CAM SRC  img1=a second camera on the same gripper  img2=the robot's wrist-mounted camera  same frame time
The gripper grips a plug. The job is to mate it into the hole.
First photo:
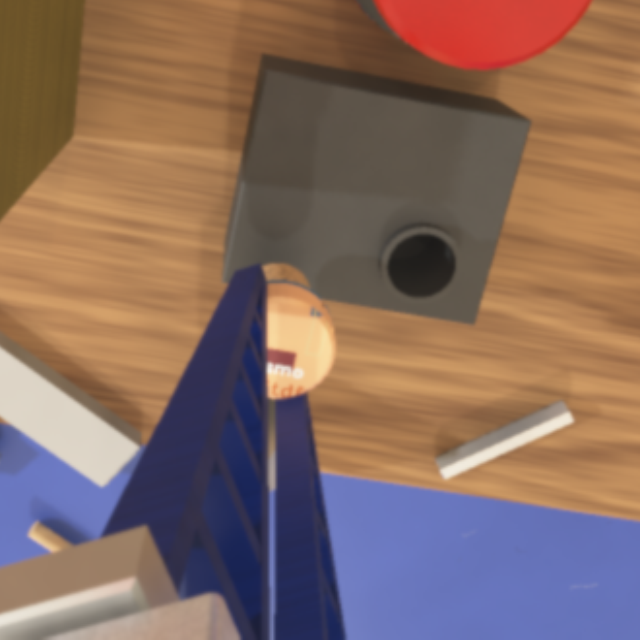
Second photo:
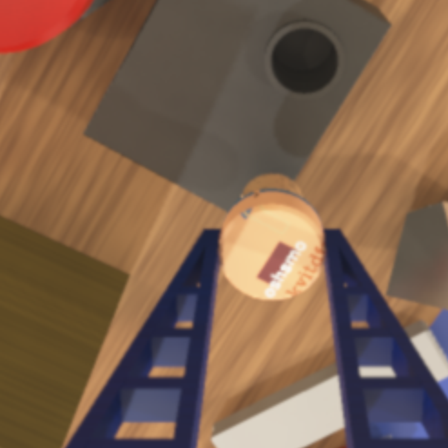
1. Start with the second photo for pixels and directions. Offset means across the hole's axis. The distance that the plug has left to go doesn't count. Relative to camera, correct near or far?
Near
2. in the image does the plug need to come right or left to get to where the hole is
right
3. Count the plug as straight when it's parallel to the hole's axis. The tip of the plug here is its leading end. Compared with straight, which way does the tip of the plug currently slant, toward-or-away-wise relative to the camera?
Toward the camera
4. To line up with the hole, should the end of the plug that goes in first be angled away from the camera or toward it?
away
